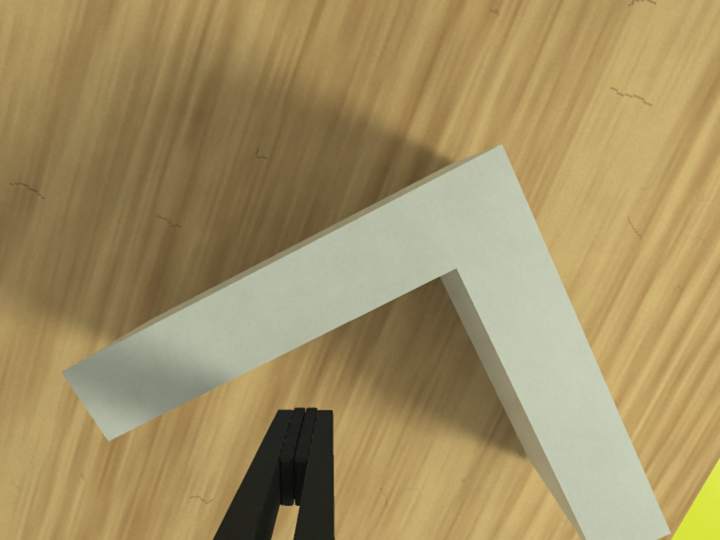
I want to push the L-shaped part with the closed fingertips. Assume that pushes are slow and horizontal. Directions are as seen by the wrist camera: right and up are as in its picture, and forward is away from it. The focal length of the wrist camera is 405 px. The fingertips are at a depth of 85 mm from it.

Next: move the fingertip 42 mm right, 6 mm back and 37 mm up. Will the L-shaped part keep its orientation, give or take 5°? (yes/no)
yes

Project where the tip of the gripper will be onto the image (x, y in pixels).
(520, 246)
